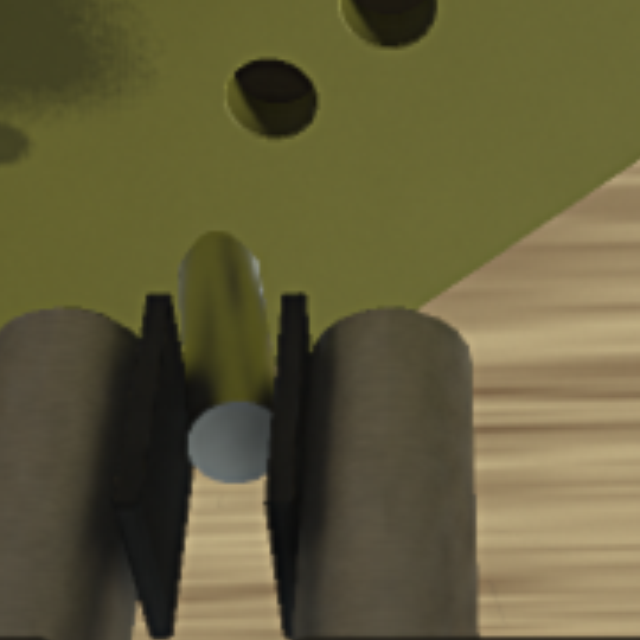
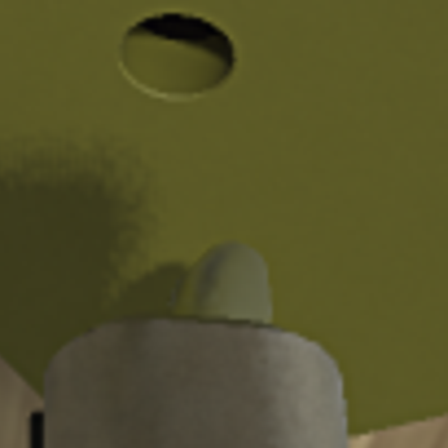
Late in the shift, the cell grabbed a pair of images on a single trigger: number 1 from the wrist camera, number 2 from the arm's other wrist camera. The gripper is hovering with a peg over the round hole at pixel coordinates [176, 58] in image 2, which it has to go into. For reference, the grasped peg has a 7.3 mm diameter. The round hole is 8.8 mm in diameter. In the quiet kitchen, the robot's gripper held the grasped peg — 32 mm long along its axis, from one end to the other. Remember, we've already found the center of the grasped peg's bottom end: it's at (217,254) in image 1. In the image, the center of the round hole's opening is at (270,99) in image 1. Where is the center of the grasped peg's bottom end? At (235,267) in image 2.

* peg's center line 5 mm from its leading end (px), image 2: (220,310)
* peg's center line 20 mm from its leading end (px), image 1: (228,361)
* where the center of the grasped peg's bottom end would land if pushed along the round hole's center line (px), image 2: (247,110)
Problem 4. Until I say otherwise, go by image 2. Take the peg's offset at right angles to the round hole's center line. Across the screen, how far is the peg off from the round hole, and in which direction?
5.9 mm to the right
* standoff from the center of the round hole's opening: 16.1 mm
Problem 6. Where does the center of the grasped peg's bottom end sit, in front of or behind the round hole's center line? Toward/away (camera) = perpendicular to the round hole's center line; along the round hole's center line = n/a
behind
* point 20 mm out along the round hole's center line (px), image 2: (153,258)
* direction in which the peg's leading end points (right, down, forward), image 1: [-0.16, -0.51, 0.84]
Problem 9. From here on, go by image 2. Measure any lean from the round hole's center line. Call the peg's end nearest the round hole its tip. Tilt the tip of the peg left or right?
Left
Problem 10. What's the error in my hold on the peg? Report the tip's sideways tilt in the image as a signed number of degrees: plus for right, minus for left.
9.9°
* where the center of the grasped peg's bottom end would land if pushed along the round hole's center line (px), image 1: (233,156)
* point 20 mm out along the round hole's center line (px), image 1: (253,222)
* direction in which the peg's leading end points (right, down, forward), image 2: [0.31, -0.62, 0.72]
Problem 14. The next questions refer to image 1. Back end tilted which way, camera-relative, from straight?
Toward the camera.
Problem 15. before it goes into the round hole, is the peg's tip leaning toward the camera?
no
